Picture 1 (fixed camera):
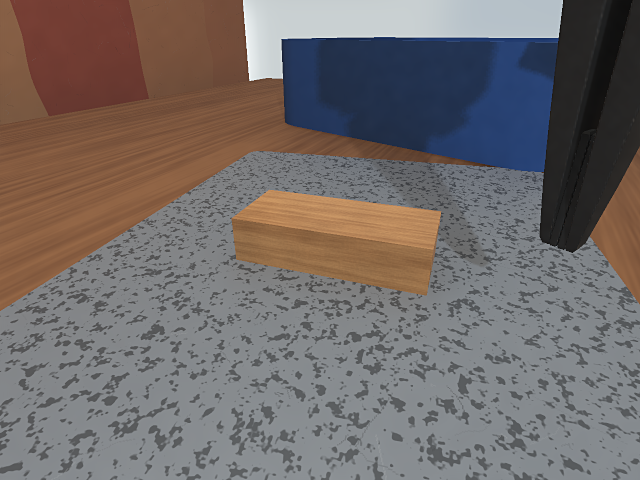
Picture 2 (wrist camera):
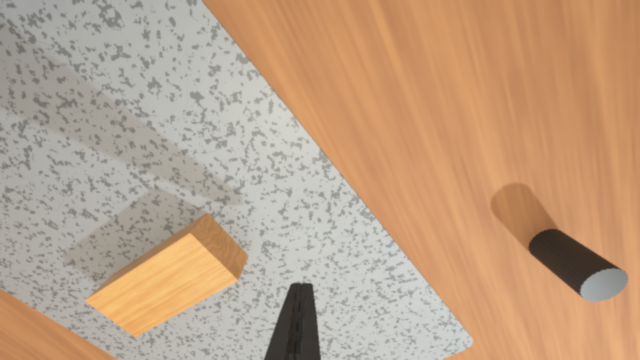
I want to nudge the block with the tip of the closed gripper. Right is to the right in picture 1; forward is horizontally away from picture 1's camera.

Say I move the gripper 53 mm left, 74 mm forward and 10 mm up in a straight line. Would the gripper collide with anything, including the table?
No.
